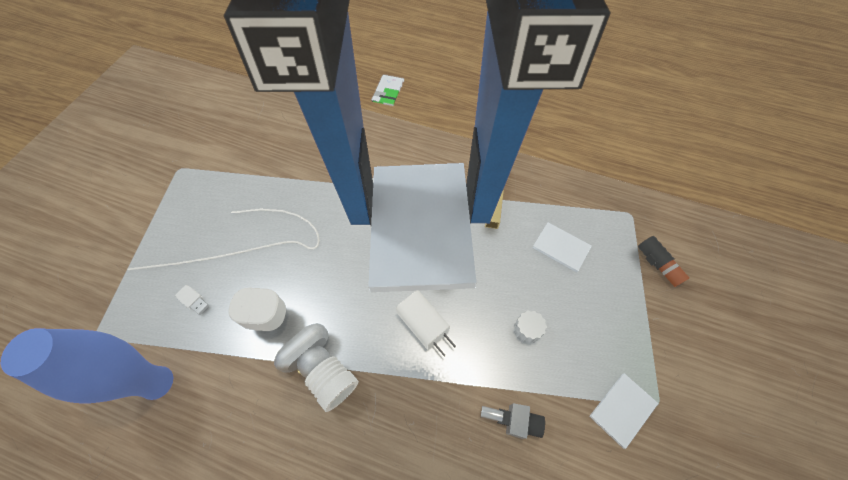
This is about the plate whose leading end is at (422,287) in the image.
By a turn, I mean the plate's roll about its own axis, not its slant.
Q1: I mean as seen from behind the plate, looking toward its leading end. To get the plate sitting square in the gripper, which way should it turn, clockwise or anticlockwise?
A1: anticlockwise
